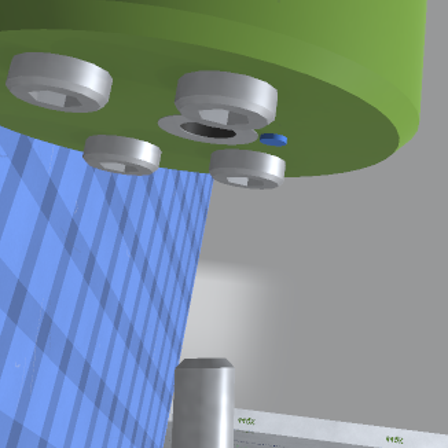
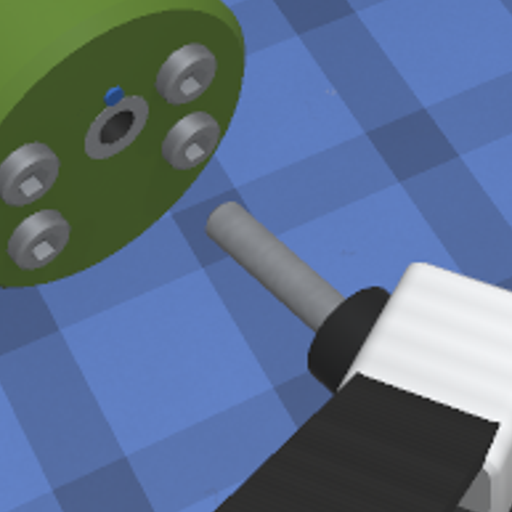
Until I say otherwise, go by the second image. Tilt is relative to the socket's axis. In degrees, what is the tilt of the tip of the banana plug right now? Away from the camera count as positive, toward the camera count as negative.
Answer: +6°

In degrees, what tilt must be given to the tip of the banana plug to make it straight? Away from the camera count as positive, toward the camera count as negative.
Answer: -6°

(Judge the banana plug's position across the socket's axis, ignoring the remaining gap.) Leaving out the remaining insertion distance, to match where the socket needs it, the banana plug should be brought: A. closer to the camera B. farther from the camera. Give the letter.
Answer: B
